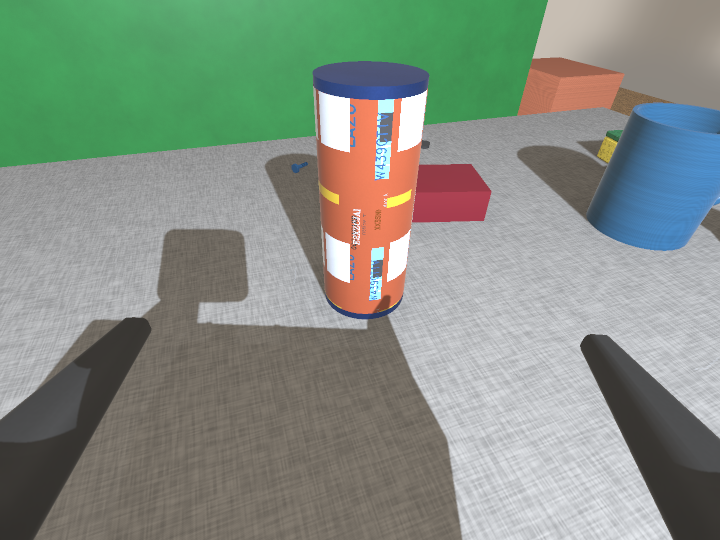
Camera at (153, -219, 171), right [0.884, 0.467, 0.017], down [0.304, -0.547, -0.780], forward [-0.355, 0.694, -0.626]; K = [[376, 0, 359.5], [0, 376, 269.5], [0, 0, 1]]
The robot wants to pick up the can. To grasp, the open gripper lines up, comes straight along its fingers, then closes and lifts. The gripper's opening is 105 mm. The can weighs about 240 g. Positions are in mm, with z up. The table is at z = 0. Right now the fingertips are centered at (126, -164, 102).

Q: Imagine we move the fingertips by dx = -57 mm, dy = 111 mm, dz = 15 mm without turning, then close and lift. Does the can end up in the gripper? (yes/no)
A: yes
